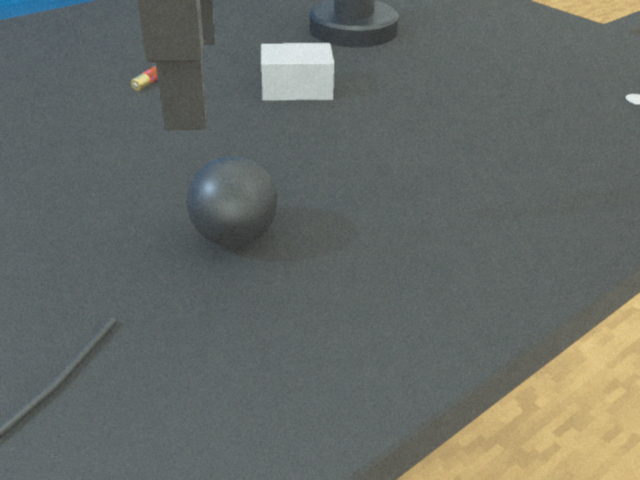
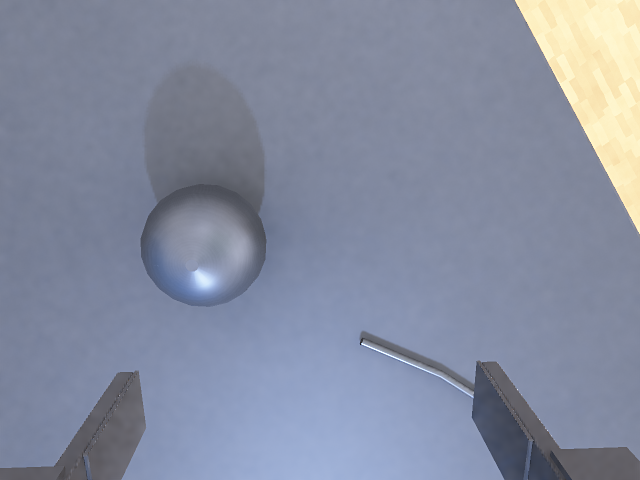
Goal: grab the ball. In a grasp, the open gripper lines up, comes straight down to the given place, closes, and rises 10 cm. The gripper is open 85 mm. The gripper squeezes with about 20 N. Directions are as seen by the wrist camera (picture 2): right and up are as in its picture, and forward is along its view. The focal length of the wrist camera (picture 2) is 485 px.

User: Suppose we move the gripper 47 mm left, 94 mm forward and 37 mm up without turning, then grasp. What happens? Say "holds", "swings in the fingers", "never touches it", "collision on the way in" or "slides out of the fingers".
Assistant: holds
